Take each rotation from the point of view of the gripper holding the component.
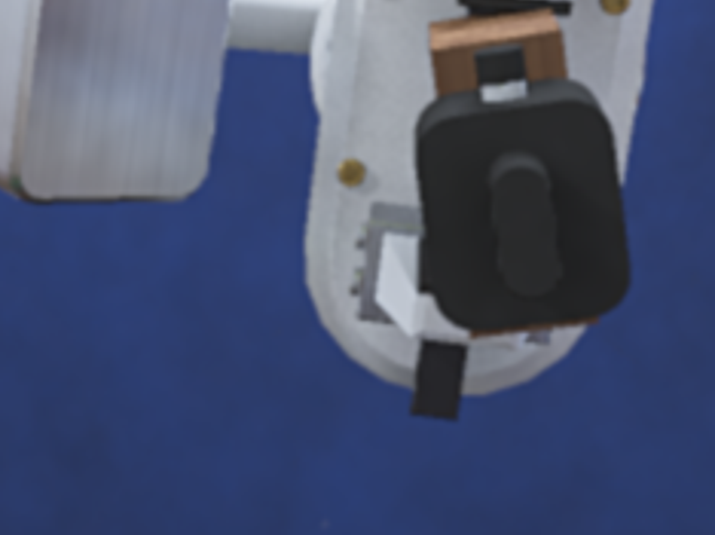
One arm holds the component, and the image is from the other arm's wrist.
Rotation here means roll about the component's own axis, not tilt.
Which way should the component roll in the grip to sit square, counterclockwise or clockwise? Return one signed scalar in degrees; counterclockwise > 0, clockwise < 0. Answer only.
15
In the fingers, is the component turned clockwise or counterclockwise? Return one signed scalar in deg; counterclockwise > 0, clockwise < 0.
-15
